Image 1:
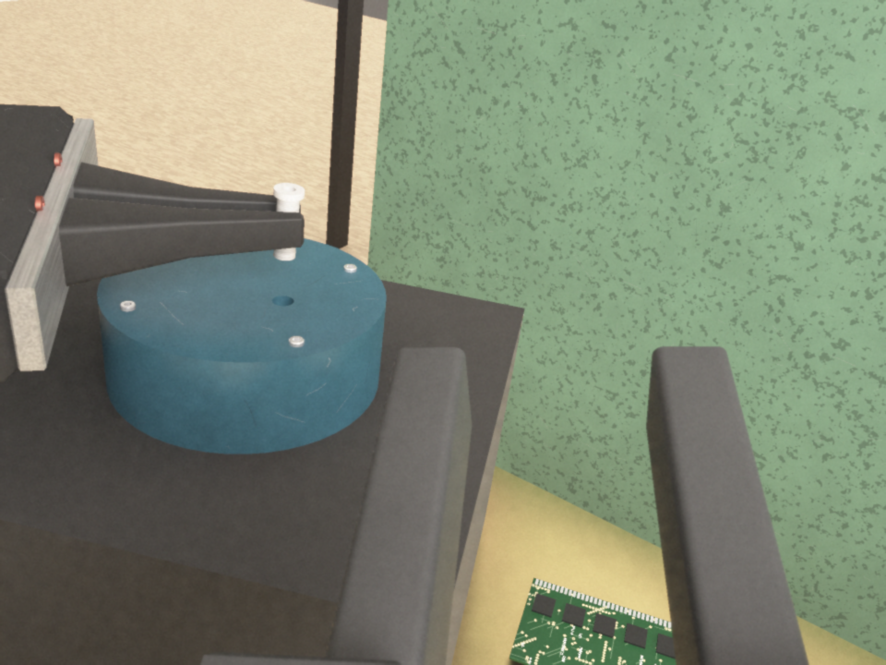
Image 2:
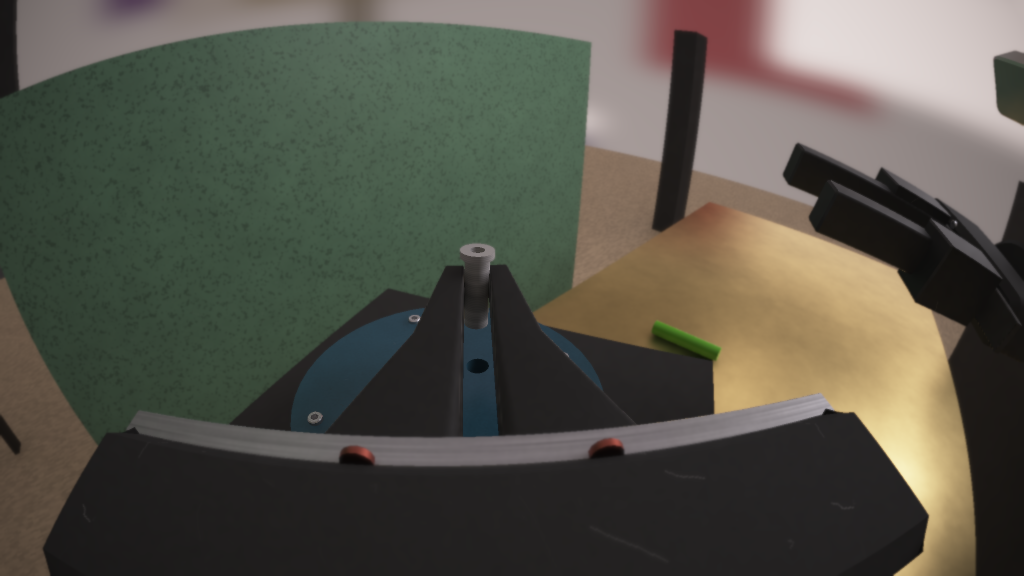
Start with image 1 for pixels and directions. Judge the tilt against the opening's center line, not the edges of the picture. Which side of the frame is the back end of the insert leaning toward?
Right
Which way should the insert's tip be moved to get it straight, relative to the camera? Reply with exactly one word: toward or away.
toward
